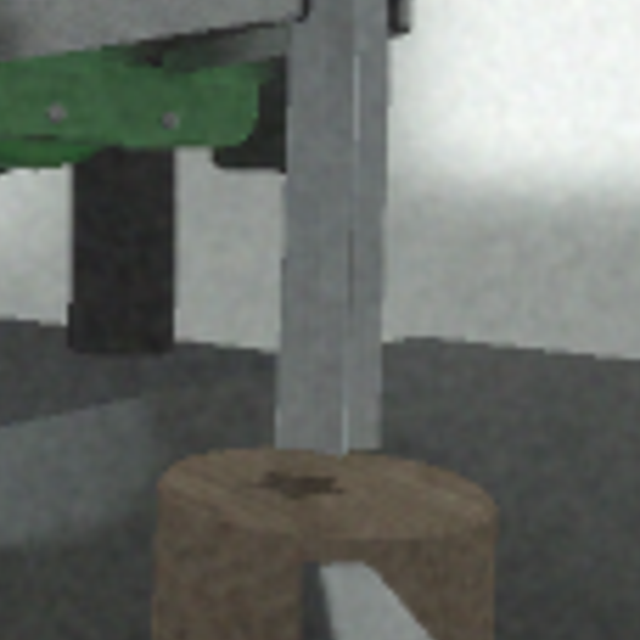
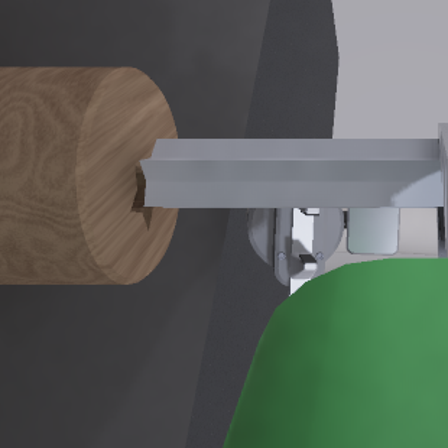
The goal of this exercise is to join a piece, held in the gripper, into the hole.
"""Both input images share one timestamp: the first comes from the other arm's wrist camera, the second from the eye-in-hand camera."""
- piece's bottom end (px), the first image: [321, 444]
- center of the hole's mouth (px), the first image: [298, 485]
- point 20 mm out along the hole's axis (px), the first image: [302, 373]
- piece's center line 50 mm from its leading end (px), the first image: [330, 178]
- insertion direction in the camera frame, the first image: [-0.04, 0.99, -0.10]
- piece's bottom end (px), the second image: [155, 176]
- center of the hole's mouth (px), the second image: [146, 193]
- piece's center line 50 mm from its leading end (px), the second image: [334, 176]
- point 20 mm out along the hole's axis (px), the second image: [215, 193]
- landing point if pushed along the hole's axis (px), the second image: [134, 176]
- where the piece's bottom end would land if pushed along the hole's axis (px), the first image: [320, 476]
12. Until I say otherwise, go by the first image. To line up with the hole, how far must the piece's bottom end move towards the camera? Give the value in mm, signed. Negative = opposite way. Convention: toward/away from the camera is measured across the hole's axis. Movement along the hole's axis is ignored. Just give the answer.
+8
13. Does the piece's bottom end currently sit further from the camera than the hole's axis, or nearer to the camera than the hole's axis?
further
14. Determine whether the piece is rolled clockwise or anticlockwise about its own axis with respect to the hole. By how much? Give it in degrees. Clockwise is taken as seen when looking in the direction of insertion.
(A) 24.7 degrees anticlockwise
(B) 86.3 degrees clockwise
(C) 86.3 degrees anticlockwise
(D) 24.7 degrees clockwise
A
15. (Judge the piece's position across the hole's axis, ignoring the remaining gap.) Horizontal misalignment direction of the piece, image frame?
right
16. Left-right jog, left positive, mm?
4 mm
